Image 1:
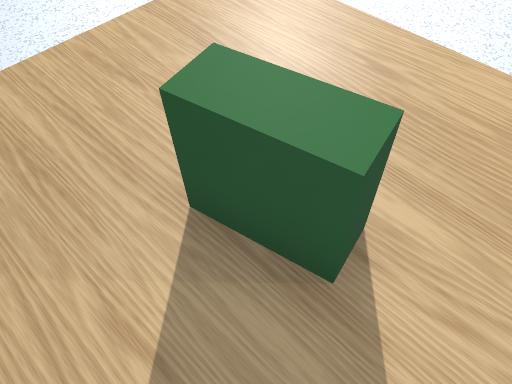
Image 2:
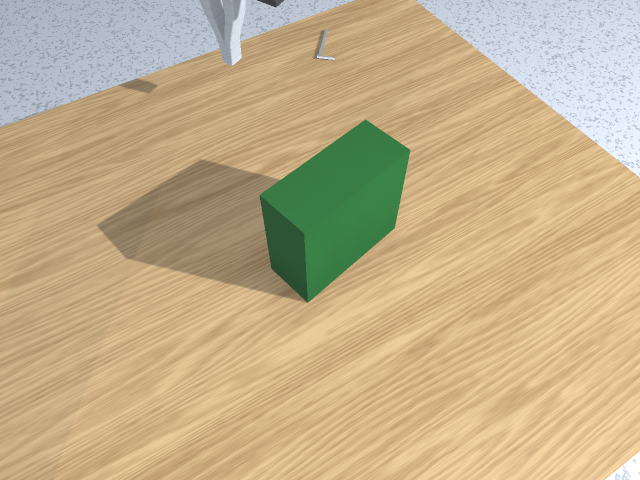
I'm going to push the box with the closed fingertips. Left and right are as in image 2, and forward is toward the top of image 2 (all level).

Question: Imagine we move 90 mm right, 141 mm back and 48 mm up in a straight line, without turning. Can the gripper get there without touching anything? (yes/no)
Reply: yes
